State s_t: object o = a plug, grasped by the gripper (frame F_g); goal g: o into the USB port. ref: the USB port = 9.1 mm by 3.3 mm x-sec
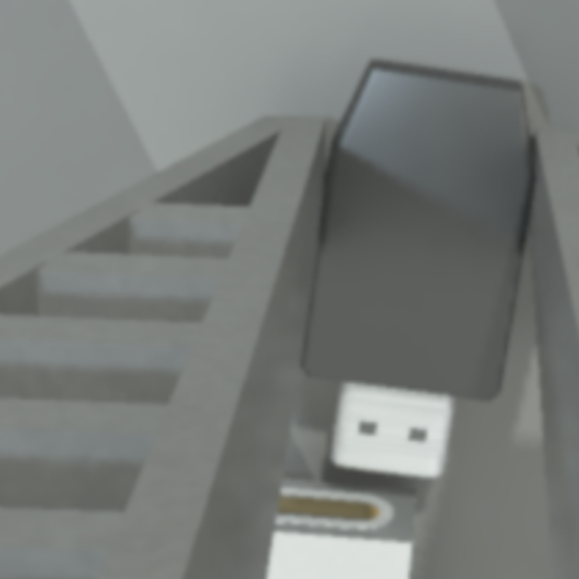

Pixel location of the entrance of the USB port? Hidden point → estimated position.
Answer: (318, 508)
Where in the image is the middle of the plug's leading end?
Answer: (386, 466)
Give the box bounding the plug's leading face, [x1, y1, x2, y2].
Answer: [331, 454, 442, 478]
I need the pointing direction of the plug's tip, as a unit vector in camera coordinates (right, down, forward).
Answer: [-0.16, 0.94, 0.29]
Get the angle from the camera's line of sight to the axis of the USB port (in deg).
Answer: 62
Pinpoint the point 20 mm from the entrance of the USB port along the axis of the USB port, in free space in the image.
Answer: (336, 255)
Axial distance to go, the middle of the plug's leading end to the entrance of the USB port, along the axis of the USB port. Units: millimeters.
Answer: 3.6 mm
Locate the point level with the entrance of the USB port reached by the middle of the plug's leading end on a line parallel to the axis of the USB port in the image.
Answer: (383, 510)
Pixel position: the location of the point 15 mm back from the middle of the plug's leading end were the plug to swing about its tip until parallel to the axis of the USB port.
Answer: (402, 277)
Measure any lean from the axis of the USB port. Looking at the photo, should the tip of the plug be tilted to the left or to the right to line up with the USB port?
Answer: To the right.
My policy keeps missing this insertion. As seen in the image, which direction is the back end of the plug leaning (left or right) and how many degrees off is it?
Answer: Right, 4 degrees
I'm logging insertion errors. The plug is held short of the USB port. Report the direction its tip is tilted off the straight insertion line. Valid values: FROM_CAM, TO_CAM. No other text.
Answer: TO_CAM
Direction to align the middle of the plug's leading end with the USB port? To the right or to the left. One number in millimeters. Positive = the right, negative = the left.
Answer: -4.8
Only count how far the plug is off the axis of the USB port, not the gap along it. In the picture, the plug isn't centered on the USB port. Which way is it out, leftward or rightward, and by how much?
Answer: Rightward, 4.8 mm
